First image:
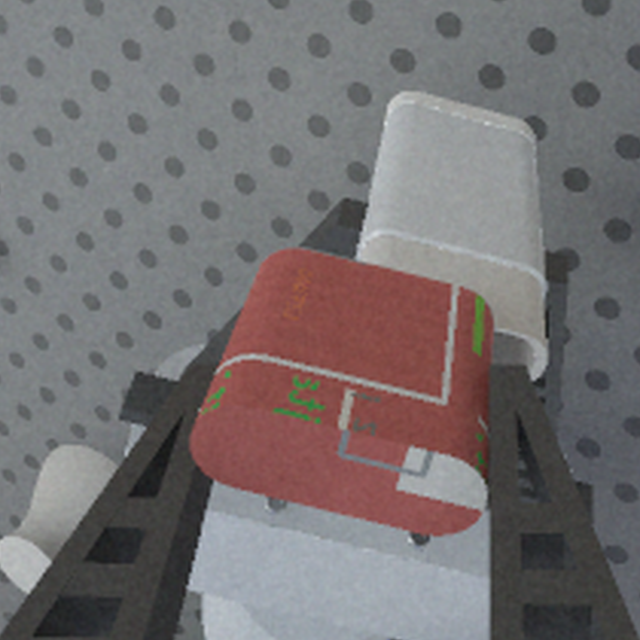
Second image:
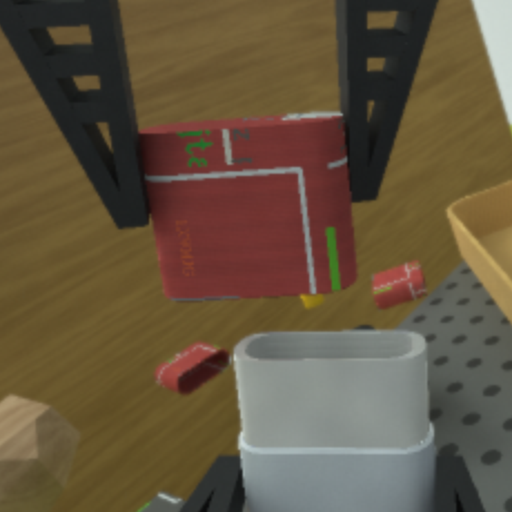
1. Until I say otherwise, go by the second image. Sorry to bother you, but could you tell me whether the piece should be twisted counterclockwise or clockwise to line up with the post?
Clockwise
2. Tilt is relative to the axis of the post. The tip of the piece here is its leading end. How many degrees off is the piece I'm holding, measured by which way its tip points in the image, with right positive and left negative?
2°
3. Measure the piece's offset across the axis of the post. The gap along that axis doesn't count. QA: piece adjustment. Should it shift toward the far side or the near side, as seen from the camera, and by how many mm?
Near side, 13.0 mm
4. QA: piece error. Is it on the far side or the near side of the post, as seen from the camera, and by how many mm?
Far side, 13.0 mm
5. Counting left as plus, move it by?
-10.5 mm
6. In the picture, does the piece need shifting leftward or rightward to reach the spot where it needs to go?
It needs shifting rightward.
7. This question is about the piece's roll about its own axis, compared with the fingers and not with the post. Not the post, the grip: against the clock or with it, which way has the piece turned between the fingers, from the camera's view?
with
